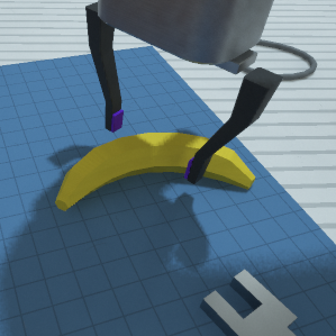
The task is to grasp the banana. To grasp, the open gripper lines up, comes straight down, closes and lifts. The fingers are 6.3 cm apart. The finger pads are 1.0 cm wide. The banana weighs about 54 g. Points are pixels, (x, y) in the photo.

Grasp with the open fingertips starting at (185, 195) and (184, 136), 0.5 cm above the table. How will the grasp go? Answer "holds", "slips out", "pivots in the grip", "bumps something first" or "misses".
holds
